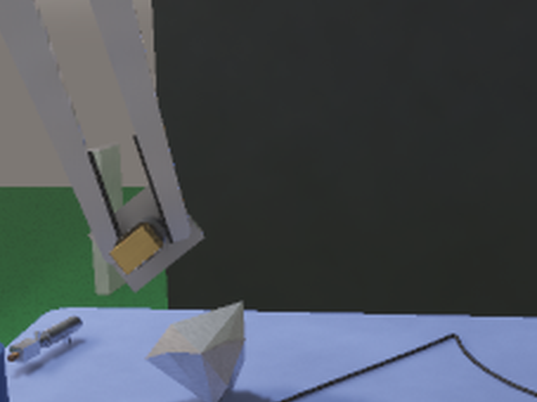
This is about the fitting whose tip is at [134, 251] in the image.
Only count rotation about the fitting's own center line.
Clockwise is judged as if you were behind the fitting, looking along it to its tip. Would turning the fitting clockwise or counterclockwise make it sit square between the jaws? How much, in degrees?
Counterclockwise, 19.9°
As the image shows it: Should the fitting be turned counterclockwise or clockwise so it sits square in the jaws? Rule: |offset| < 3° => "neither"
Clockwise
